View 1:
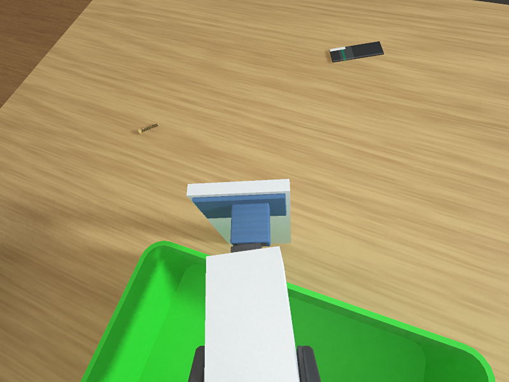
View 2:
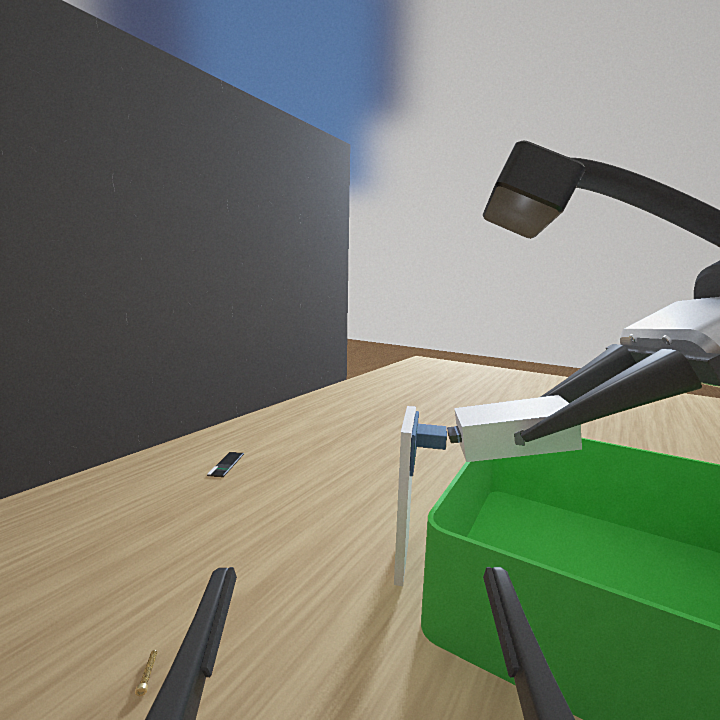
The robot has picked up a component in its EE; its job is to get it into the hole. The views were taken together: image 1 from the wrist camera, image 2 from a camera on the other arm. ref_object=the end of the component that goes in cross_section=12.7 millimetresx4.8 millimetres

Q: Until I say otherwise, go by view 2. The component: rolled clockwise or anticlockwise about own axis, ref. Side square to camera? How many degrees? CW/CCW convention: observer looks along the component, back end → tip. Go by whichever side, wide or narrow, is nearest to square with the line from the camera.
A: 25° anticlockwise
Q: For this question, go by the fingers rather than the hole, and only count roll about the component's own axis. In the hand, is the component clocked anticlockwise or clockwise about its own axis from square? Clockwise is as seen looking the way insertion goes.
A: Anticlockwise
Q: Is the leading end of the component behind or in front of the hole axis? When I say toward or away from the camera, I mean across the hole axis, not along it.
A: In front
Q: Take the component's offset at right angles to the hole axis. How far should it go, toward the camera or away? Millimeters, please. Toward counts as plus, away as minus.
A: -2.4 mm
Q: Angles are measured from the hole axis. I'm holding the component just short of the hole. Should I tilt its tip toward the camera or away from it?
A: Away from the camera.
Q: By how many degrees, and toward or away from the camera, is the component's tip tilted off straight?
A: 2 degrees, toward the camera.
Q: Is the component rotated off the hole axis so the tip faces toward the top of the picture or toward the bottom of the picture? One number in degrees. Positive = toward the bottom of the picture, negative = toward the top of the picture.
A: 12
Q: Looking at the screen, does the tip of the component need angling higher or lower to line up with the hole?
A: Higher
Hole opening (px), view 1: (250, 244)
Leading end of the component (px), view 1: (246, 246)
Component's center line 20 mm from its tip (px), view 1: (249, 294)
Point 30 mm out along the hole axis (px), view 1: (250, 320)
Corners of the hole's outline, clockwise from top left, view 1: (234, 243), (265, 242), (267, 245), (236, 246)
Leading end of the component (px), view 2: (448, 435)
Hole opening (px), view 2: (446, 437)
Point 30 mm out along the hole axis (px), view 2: (499, 442)
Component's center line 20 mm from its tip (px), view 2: (483, 431)
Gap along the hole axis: 1.2 mm
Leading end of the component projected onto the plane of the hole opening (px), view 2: (446, 435)
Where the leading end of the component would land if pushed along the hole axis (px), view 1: (246, 243)
